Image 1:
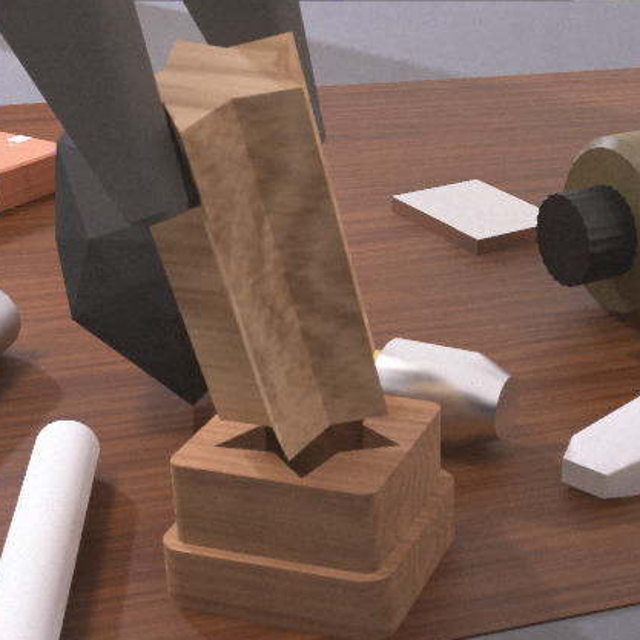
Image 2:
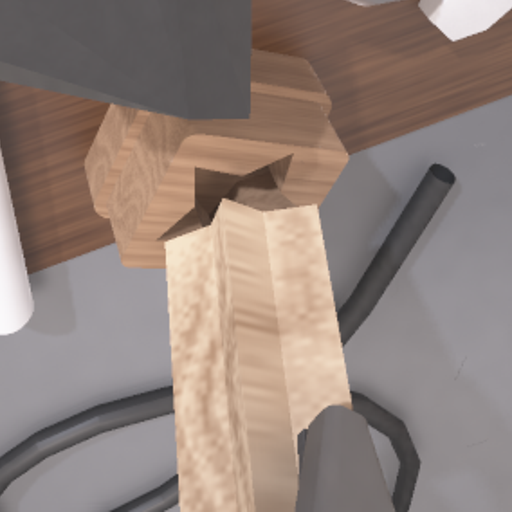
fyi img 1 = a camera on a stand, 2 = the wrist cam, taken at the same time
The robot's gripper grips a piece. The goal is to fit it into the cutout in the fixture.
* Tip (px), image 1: [309, 398]
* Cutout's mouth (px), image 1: [310, 432]
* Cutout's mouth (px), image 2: [236, 209]
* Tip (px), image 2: [247, 233]
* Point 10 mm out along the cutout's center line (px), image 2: [255, 256]
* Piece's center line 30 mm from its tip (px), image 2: [270, 430]
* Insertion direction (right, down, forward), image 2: [-0.34, -0.59, 0.73]
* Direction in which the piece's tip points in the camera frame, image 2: [-0.14, -0.77, 0.63]
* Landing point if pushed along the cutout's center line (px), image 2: [237, 209]
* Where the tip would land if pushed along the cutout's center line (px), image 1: [311, 431]

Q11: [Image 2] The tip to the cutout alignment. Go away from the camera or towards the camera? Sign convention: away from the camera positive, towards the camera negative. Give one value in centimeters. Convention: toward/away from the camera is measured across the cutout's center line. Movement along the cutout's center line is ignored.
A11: 0.0

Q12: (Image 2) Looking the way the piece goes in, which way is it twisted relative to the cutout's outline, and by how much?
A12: Clockwise, 9°

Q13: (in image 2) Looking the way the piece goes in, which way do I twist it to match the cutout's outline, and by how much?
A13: Counterclockwise, 9°

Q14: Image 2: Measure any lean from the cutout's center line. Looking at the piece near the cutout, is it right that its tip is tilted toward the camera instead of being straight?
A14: Yes
